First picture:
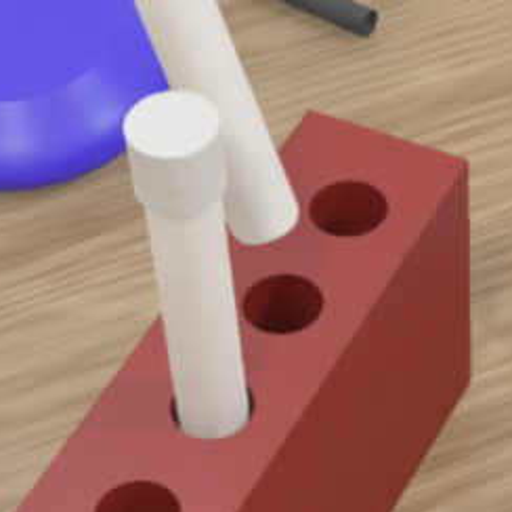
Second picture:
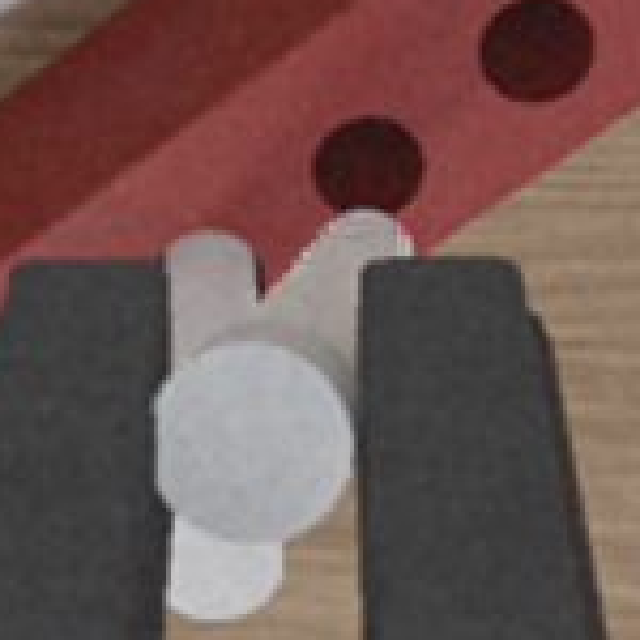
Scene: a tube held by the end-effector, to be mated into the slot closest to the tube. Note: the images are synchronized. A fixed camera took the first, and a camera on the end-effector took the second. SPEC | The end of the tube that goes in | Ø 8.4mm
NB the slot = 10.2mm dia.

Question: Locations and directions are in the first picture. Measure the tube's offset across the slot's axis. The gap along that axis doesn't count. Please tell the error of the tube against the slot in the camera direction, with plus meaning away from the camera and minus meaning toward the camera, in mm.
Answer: -1.7 mm

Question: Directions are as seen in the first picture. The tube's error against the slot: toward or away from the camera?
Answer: Toward

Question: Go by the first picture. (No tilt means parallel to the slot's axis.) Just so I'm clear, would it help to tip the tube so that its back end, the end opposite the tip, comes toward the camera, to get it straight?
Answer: Yes

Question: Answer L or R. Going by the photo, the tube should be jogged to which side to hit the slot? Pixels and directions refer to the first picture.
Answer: R

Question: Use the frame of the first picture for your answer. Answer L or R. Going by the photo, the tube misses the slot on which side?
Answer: L

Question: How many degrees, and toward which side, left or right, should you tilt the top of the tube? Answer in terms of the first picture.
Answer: 15 degrees, right
